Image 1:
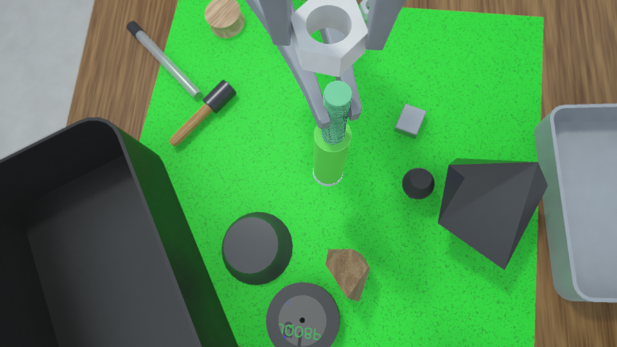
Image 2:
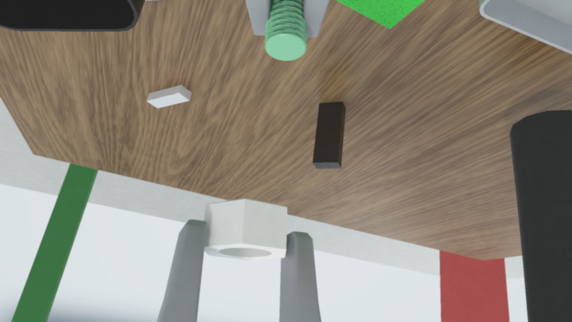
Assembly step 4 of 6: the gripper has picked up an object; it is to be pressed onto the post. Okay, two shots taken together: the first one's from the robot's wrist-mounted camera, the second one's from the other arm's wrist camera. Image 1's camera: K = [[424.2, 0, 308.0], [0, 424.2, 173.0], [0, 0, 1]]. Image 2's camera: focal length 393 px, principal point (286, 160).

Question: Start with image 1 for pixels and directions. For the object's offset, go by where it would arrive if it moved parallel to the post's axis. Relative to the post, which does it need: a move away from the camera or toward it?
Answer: away

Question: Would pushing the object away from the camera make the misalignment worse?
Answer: No

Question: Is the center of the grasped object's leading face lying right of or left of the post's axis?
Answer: Left

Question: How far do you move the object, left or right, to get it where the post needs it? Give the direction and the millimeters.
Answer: 5 mm right

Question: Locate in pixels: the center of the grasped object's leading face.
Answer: (327, 46)

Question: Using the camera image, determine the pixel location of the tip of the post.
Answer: (338, 92)

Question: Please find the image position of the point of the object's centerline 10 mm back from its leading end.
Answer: (328, 24)

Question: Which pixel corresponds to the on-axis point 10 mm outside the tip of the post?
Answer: (339, 80)

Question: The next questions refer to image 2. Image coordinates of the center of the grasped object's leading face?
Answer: (247, 211)

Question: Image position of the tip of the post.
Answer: (285, 48)

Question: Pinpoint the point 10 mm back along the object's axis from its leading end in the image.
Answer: (245, 251)

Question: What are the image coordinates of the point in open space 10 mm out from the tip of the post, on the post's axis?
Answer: (284, 79)

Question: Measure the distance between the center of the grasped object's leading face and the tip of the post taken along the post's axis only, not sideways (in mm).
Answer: 45

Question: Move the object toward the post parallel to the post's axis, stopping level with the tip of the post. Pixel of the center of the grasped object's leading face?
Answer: (257, 60)

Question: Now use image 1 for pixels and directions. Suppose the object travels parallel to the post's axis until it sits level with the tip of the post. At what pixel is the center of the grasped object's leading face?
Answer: (323, 111)
